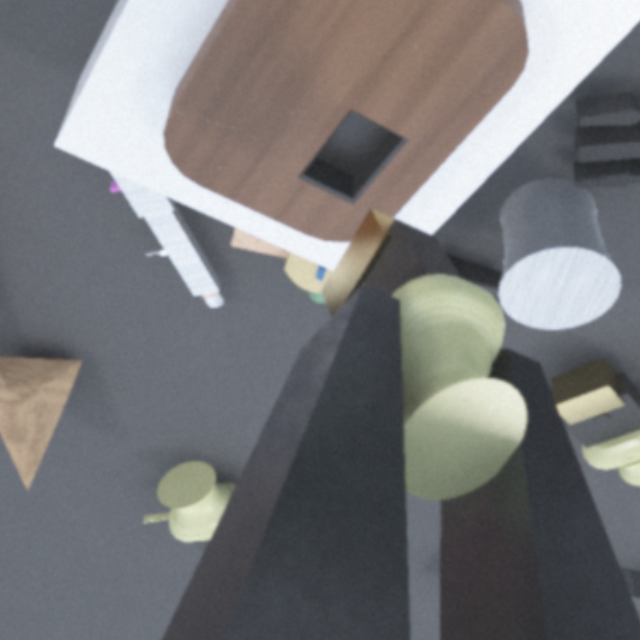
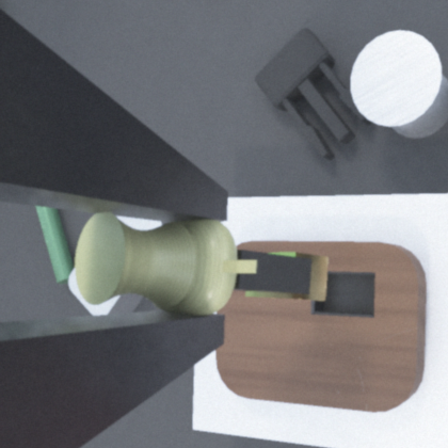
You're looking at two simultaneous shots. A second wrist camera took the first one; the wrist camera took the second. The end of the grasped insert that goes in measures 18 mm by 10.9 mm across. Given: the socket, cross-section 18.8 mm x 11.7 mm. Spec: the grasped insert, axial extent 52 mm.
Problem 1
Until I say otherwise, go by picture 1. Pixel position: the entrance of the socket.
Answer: (352, 159)

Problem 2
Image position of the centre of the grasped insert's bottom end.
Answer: (370, 259)

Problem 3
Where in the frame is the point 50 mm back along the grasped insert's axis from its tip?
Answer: (456, 433)

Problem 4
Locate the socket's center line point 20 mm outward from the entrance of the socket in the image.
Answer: (348, 230)

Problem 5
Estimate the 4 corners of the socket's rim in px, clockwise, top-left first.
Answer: (352, 113), (403, 140), (352, 201), (302, 177)

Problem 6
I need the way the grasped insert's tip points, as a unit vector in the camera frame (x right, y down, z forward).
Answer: [-0.27, -0.51, 0.82]

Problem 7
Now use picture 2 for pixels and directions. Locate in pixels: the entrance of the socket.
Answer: (342, 293)

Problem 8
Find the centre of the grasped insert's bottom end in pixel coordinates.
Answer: (303, 278)

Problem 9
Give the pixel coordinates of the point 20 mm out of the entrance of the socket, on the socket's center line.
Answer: (312, 295)

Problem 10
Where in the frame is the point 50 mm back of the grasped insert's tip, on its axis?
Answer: (107, 258)

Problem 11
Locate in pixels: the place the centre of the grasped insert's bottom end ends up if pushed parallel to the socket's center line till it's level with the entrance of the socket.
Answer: (341, 278)

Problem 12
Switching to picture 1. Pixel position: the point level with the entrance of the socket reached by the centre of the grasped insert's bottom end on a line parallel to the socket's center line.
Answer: (372, 168)

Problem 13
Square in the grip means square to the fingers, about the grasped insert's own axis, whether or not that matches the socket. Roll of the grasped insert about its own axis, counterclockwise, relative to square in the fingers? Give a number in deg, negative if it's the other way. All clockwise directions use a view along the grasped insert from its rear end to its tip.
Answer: 1

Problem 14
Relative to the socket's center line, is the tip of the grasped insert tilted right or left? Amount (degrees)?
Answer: Left, 14°

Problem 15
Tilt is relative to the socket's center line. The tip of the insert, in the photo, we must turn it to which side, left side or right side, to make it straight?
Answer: right

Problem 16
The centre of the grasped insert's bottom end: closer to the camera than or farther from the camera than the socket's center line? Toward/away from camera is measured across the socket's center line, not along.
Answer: Farther

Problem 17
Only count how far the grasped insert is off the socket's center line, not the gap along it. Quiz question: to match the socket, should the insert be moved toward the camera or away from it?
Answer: Toward it

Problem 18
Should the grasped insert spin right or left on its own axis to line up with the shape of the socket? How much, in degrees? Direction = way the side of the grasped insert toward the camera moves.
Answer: 0°

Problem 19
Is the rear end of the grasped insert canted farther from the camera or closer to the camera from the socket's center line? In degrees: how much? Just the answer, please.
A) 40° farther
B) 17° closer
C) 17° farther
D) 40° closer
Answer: B

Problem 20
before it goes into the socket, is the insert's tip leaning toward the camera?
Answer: no

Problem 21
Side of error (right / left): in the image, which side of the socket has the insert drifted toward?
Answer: Right

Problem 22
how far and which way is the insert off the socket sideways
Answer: 4.1 mm right

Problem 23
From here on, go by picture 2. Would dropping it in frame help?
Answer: Yes
